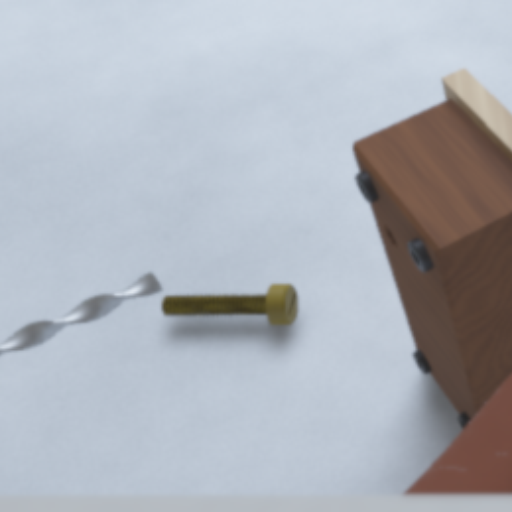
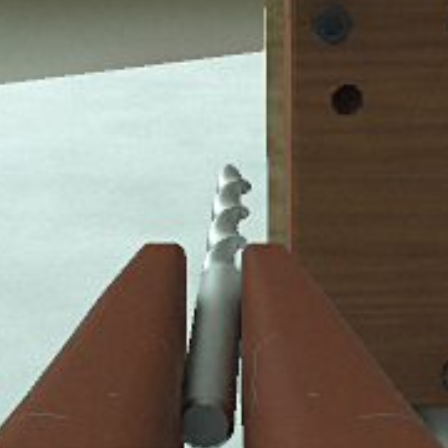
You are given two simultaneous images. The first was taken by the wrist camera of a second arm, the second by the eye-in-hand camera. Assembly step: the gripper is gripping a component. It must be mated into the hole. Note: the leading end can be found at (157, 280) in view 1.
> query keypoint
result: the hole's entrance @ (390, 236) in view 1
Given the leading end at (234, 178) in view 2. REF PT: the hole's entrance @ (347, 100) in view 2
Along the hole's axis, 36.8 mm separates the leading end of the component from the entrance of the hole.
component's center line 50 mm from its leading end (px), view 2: (213, 351)
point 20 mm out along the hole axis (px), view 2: (363, 132)
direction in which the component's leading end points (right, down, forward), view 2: [0.05, -0.22, 0.97]
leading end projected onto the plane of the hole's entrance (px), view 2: (230, 110)
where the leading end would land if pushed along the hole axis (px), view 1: (351, 189)
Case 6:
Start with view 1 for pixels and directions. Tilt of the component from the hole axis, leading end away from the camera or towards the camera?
towards
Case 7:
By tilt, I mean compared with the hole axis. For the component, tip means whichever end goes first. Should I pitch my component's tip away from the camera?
Yes.
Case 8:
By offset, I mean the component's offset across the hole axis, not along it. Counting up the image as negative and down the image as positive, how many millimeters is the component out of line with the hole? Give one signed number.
-10.7 mm
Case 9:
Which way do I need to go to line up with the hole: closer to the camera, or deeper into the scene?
Closer to the camera.
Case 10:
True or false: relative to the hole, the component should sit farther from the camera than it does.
False
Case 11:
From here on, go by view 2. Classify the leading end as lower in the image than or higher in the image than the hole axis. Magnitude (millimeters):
lower, 1.5 mm
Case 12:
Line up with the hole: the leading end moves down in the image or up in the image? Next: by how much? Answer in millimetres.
up, 1.5 mm
